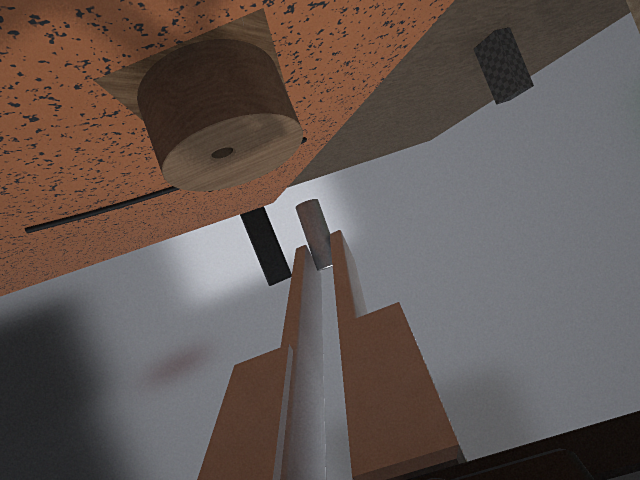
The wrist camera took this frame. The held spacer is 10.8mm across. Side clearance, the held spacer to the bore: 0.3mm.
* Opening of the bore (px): [223, 154]
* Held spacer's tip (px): [306, 203]
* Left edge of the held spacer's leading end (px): [295, 207]
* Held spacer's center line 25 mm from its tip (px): [325, 256]
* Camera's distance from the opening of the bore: 18.7 cm
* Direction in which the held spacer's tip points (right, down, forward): [-0.33, -0.94, 0.13]
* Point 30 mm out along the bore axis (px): [243, 207]
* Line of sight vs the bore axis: 64°
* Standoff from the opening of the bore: 0.0448 m
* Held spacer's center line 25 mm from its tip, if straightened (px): [327, 255]
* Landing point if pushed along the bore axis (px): [270, 116]
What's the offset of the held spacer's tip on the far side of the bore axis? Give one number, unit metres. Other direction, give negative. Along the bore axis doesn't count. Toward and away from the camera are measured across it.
-0.0196
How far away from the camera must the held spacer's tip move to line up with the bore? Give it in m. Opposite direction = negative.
+0.0196
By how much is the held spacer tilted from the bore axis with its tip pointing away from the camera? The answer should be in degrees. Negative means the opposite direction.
-1
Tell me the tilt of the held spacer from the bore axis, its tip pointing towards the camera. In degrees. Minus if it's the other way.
+1
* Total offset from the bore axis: 0.0345 m
